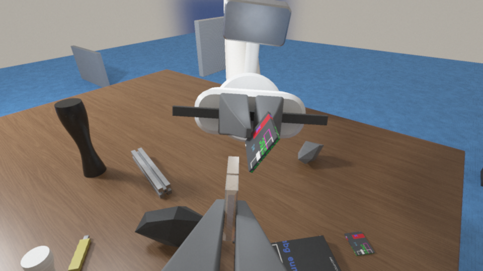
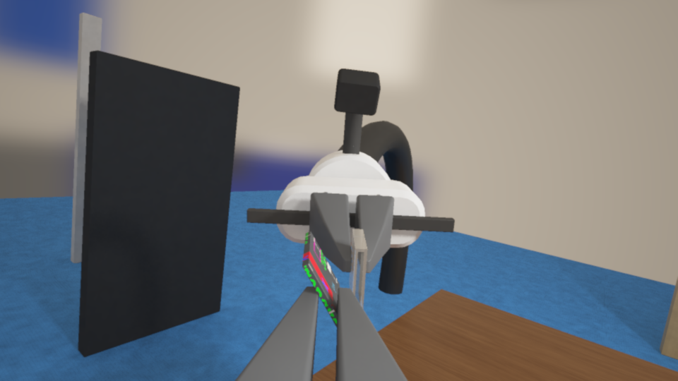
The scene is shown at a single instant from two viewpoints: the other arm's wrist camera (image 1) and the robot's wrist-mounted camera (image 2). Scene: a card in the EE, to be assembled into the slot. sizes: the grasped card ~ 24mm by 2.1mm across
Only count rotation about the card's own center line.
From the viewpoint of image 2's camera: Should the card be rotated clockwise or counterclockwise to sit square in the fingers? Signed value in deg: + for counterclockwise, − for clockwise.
-30
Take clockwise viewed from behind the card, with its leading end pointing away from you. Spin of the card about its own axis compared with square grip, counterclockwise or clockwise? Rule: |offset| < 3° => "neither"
Counterclockwise
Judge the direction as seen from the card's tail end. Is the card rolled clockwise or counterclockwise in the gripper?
Counterclockwise
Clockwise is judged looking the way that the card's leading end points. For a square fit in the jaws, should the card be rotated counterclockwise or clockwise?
Clockwise
